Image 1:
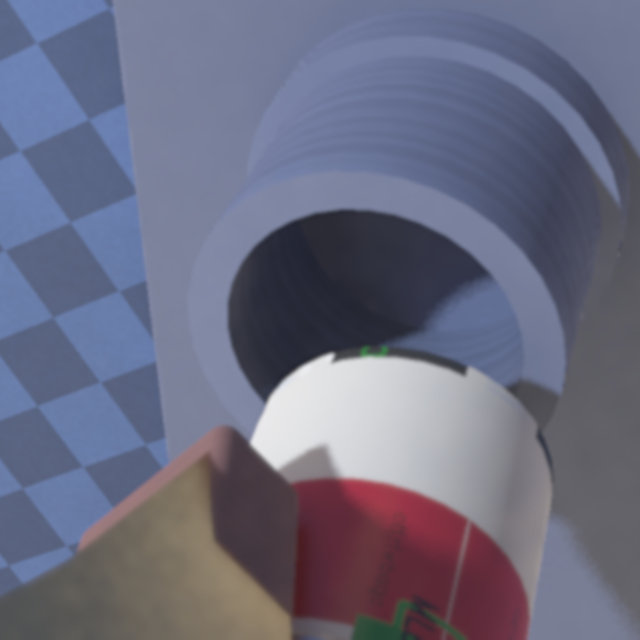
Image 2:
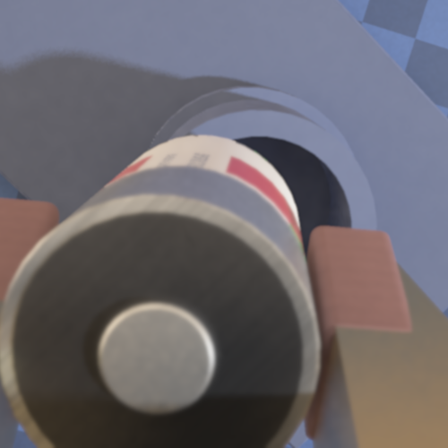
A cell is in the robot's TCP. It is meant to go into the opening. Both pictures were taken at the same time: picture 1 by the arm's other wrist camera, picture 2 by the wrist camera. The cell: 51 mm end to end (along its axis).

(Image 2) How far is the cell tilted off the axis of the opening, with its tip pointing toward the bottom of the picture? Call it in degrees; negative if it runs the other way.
0
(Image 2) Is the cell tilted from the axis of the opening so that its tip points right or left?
right
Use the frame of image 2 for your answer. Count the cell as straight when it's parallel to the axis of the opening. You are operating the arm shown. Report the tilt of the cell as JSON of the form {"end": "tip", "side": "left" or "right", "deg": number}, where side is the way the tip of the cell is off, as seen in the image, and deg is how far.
{"end": "tip", "side": "right", "deg": 4}
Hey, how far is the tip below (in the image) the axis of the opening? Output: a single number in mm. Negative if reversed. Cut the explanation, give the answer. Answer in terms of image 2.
-2
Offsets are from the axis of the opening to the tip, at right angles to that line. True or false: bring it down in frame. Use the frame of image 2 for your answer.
True
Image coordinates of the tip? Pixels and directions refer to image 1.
(405, 462)
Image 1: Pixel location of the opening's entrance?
(373, 341)
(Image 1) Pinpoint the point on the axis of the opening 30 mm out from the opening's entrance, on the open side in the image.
(271, 571)
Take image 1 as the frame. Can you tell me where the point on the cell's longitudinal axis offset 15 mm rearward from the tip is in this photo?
(369, 590)
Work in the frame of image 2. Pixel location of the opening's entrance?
(258, 230)
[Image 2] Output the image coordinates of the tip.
(202, 231)
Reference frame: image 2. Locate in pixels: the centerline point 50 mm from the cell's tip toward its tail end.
(157, 355)
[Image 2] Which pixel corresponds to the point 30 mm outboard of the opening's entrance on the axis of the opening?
(274, 285)
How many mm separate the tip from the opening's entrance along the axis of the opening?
8 mm
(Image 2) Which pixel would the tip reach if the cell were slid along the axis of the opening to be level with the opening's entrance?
(202, 219)
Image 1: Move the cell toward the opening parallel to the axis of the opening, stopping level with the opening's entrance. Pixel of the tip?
(425, 408)
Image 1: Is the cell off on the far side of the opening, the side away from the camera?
Yes
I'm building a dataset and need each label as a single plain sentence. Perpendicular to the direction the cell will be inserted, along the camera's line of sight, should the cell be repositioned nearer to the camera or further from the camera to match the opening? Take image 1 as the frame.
It should be repositioned nearer to the camera.
